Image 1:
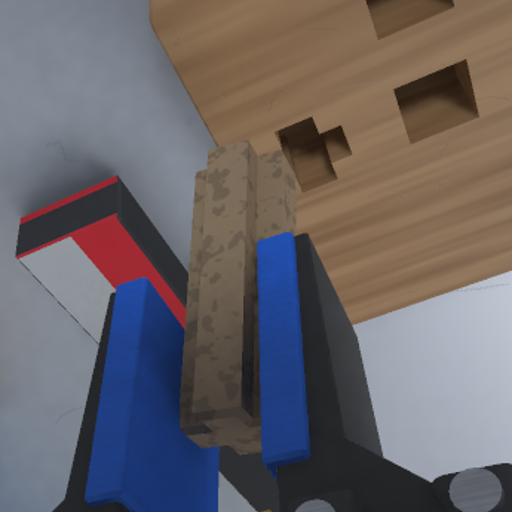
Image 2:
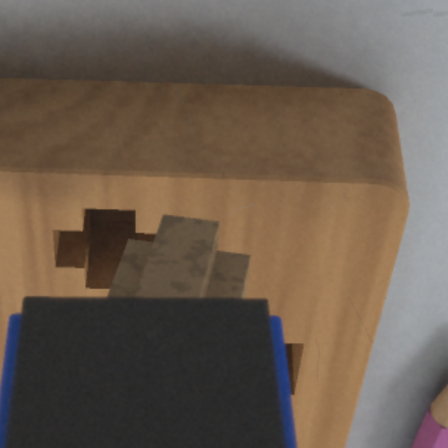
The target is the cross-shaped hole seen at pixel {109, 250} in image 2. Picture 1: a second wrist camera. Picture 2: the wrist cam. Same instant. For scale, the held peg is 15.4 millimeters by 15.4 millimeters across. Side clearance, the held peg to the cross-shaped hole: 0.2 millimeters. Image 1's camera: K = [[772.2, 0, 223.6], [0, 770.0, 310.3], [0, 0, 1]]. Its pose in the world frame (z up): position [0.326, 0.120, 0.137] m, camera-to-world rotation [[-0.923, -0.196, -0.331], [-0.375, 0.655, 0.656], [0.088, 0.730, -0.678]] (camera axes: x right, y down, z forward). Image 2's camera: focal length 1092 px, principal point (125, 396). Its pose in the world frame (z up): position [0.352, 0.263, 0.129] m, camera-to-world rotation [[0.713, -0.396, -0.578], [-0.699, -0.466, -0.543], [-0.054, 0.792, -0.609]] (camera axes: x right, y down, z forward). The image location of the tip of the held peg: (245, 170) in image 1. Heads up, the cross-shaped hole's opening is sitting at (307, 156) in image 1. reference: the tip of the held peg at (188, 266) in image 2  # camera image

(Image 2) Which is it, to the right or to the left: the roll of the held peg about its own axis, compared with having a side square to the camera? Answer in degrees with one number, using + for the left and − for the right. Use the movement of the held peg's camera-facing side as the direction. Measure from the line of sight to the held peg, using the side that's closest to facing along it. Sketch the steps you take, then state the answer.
Across its leading end, its midline runs from (136, 259) to (241, 273)
Square to the camera, that would run from (137, 251) to (239, 280)
So it's rolled about 10° to the left
=> 10

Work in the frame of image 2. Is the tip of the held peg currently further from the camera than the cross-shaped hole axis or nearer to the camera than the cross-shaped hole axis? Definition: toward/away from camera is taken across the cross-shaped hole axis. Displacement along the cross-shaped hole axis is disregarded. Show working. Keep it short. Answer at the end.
Image 2: leading end at (188, 266), cross-shaped hole at (109, 250)
Image 1: leading end at (245, 170), cross-shaped hole at (307, 156)
Let g be the gap along the axis, d the offset away from image 2's camera, and s the offset to the right in image 2
s ≈ 10.7 mm
In image 2 it looks 1.0 mm out along the axis: 0.71 g + 0.71 d - 0.03 s = 1.0
In image 1 it looks -10.5 mm across the axis (right is positive): 1.0 d - 0.09 s = -10.5
Solving: g = 11.4 mm, d = -9.5 mm
=> nearer

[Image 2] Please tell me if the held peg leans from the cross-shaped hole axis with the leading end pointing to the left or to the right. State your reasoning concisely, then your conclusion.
Leading end at (188, 266)
10 mm back along its center line: (175, 311)
If it were straight, that would be at (187, 325)
The difference has a component of 12.7 px to the left
At about 8.25 px/mm, that's 12.7 / 8.25 = 1.5 mm
Its tail end leans asin(1.5 / 10) = 9° that way, so its leading end points to the right
=> right

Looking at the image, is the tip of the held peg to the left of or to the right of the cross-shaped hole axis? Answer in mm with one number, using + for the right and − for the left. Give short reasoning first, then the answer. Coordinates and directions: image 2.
Leading end at (188, 266), cross-shaped hole at (109, 250)
Gap along the axis ≈ 11.6 mm
Pushed straight in, it lands at (190, 204)
Its miss has a component of 77.8 px to the right
Scale that way ≈ 7.27 px/mm
Offset = 77.8 / 7.27 = 10.7 mm
=> 10.7

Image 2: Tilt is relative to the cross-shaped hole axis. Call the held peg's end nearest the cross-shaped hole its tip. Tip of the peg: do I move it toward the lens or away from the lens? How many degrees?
Toward the lens, 11°

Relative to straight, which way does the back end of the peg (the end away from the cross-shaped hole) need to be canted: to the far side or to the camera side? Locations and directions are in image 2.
Far side
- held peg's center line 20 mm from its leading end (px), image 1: (243, 267)
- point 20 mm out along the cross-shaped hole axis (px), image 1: (326, 226)
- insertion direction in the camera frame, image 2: [0.05, -0.79, 0.61]
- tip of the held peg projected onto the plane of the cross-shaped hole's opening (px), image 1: (238, 131)

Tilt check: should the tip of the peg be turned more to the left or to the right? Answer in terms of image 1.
left

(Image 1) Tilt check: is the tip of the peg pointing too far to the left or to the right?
right

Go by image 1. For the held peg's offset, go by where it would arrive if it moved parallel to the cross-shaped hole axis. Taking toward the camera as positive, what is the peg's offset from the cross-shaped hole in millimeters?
9.1 mm

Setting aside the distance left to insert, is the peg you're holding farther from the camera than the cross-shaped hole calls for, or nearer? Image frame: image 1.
Nearer
